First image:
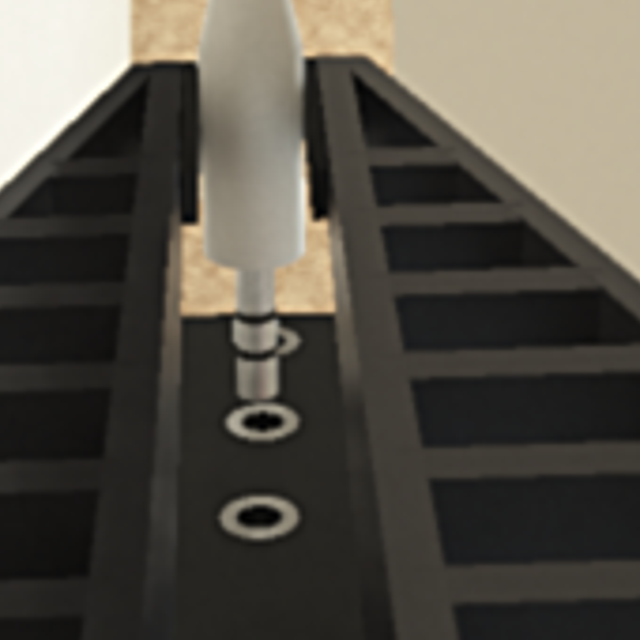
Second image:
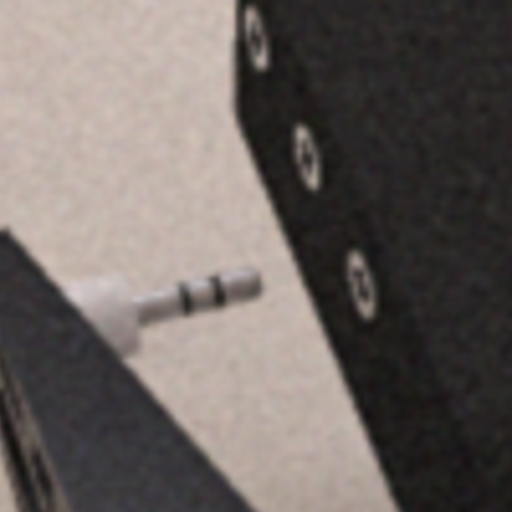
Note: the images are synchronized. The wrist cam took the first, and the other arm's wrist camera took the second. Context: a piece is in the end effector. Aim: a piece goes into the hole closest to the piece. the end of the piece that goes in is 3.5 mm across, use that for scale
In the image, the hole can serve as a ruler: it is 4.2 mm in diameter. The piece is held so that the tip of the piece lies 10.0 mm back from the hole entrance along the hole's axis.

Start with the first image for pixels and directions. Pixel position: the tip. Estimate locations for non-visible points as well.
(257, 396)
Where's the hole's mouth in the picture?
(259, 517)
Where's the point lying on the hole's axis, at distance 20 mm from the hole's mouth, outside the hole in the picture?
(253, 309)
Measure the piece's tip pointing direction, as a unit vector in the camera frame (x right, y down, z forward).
[0.02, 0.96, 0.29]
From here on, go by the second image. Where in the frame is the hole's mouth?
(361, 284)
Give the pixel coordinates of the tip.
(259, 282)
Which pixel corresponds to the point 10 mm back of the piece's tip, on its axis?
(166, 304)
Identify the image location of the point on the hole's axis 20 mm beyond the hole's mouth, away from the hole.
(176, 331)
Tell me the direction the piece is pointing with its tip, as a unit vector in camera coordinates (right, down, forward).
[0.95, -0.25, 0.18]
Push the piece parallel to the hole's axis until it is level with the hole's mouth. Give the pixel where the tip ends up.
(350, 259)
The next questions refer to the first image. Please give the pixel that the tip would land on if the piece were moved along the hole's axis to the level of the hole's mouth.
(260, 497)
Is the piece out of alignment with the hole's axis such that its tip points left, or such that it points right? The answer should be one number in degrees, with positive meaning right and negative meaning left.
-1
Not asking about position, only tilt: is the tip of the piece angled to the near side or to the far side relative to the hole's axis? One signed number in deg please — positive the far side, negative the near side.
0
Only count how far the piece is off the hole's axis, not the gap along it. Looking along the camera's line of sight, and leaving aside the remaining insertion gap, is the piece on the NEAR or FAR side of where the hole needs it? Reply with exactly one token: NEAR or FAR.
FAR
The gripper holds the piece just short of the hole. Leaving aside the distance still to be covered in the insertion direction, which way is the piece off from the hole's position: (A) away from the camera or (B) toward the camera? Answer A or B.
A
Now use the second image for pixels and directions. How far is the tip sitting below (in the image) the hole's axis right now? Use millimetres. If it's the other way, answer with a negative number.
-2.8
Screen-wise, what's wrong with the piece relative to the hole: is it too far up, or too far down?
It's too far up on the screen.
